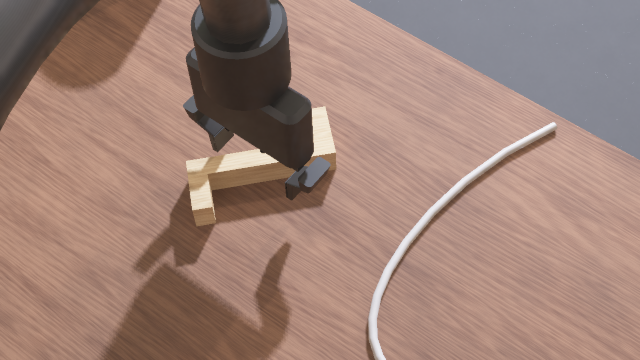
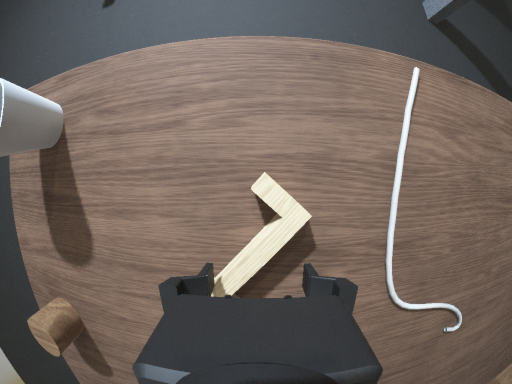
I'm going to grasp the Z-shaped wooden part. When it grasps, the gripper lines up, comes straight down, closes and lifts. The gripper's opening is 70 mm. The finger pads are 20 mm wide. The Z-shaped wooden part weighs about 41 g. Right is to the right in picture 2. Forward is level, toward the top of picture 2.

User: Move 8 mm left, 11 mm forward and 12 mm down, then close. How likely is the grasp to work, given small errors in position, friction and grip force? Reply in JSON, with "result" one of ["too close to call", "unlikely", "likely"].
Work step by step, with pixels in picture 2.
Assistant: Open fingertips: (206, 255) and (291, 256)
Their height above the table: 15 mm
Way in: clear.
The fingers overlap it by 9 mm from their tips.
Width at the pads: 36 mm
Once gripped, the pads press on it head-on.
Weight: about 41 g
Center of mass: (251, 258), 4 mm horizontally from the middle of where it's gripped
The pads can hold that.
Answer: {"result": "likely"}

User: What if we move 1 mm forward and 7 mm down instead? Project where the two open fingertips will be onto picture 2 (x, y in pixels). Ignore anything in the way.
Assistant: (215, 269) and (301, 270)

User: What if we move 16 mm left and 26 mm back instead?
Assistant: (197, 299) and (281, 302)

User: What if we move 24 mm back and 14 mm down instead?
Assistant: (218, 290) and (298, 291)

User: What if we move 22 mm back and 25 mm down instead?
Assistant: (220, 282) and (296, 282)

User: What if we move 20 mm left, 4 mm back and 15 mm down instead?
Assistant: (195, 268) and (276, 271)
